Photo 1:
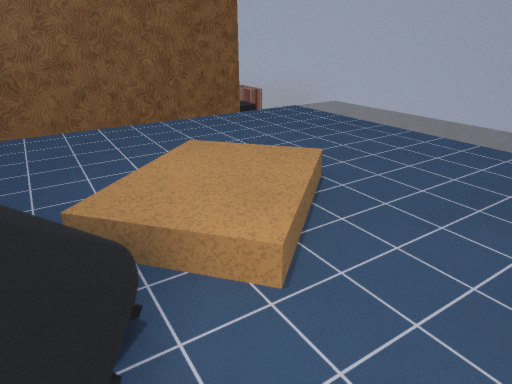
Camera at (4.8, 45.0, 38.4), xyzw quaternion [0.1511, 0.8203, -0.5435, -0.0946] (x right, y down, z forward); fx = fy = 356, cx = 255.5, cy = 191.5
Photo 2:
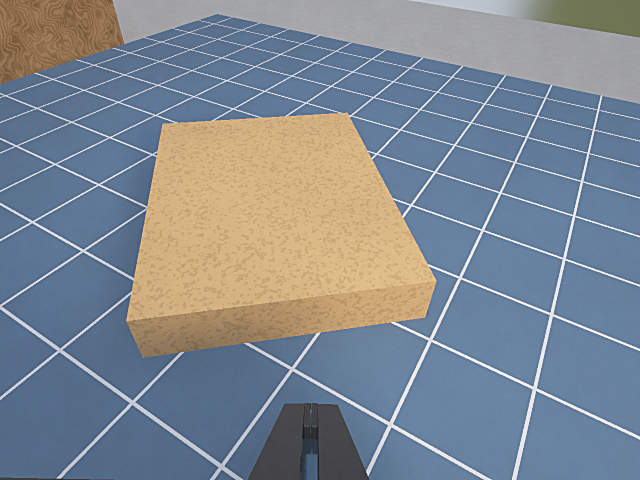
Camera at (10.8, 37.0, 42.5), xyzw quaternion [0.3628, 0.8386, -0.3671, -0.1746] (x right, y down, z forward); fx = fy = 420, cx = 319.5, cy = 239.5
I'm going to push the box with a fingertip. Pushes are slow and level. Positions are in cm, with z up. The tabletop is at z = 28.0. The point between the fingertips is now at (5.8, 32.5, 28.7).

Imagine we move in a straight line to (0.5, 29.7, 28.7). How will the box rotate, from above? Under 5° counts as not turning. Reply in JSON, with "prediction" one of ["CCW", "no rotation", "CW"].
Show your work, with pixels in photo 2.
The push goes from (311, 408) to (346, 283).
In photo 2, it goes mostly up.
The center of mass is at (271, 203). Projected to the push's height, it's at (271, 211).
The push's line passes right of the center of mass.
Pushing up, right of the center of mass, turns it counterclockwise.
Answer: {"prediction": "CCW"}

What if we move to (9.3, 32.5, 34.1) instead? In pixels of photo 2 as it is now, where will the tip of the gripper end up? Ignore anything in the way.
(195, 407)
